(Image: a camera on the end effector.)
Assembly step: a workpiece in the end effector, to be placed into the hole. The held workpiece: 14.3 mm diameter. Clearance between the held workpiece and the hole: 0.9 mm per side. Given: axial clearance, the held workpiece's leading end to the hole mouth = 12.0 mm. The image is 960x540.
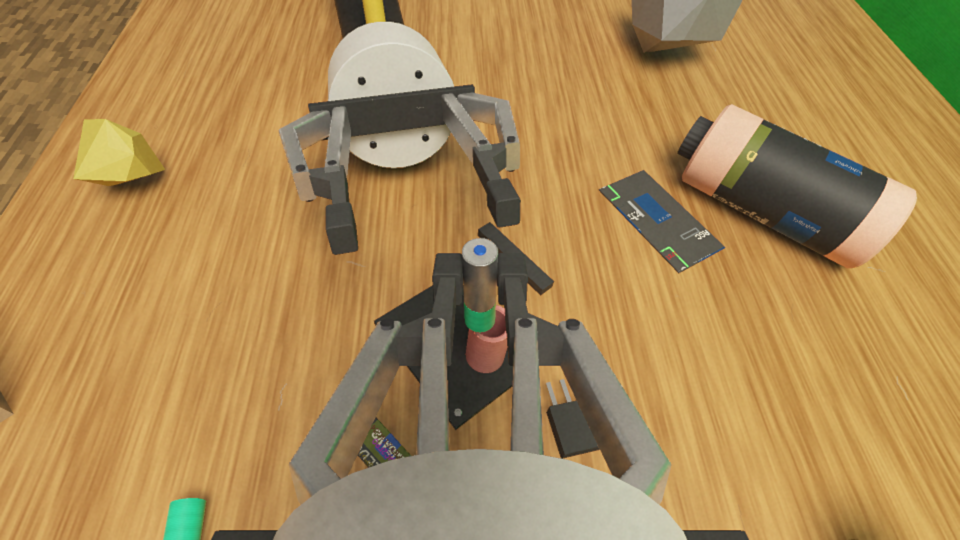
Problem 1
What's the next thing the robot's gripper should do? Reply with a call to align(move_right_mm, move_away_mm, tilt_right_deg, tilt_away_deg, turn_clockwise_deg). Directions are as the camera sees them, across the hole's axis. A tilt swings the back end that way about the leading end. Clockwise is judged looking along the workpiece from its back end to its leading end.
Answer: align(5.9, 6.5, 5, -2, 0)
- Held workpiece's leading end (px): (479, 319)
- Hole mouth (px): (491, 322)
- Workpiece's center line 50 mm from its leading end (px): (479, 251)
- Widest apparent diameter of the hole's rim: 32 px
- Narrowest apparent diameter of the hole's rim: 28 px
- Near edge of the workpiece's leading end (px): (477, 332)
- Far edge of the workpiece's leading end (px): (482, 307)
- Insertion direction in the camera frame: [-0.08, 0.57, 0.82]
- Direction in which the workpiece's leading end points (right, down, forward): [0.00, 0.61, 0.79]
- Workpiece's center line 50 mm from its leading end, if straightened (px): (490, 256)
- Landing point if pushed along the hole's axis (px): (477, 331)
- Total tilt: 6°
